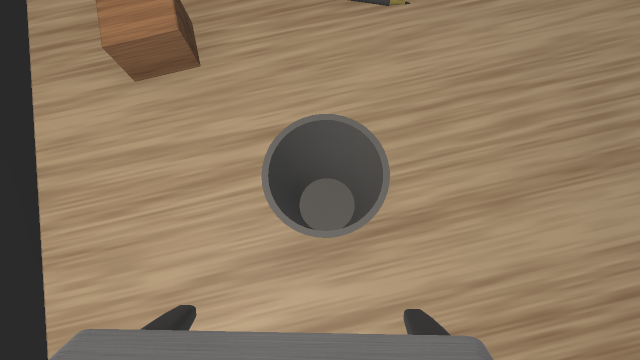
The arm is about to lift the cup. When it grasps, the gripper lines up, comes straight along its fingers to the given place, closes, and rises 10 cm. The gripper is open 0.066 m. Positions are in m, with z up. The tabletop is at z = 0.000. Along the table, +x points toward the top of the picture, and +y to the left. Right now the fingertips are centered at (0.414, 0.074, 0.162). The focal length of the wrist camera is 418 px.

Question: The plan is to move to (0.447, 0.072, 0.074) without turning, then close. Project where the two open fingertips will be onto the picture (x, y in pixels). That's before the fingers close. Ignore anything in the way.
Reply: (254, 239) and (376, 240)

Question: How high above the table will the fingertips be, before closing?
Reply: 0.074 m

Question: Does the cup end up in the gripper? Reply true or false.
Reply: false
